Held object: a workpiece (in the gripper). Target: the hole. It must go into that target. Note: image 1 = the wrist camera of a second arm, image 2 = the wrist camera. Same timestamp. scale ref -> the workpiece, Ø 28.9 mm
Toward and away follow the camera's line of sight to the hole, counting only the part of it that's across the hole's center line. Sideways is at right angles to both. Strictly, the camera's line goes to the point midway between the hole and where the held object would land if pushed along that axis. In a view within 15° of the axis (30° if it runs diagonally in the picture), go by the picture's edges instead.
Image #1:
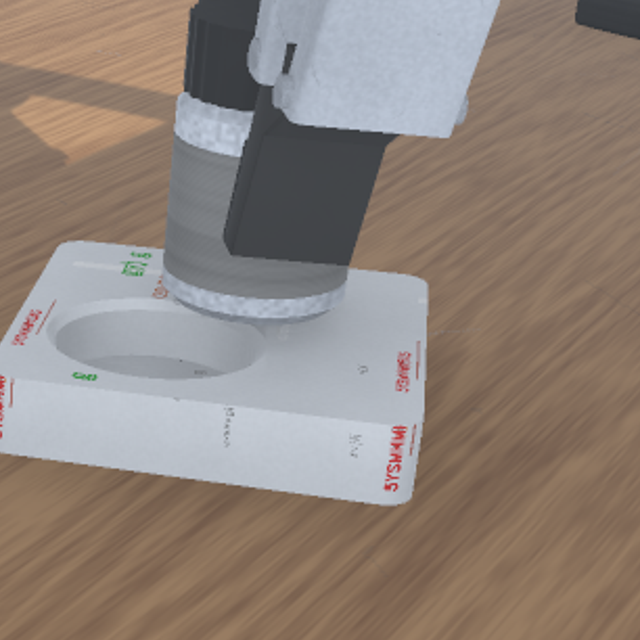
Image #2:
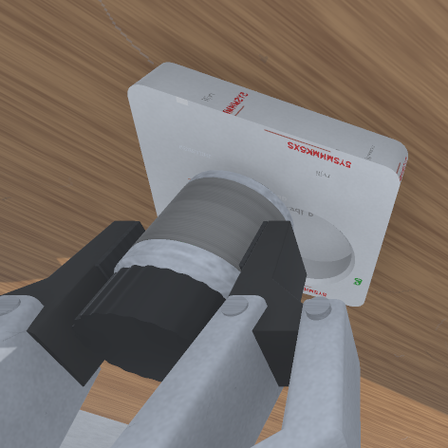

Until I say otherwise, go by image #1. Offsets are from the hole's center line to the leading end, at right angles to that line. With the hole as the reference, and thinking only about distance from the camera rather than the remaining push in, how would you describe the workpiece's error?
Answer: Further from the camera than the target

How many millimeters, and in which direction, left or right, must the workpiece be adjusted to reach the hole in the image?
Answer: 14 mm, left

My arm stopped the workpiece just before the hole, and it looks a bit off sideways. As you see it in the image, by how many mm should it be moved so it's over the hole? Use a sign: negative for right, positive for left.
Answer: +14 mm

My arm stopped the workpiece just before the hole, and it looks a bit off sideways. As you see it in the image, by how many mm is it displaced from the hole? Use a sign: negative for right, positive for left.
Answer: -14 mm
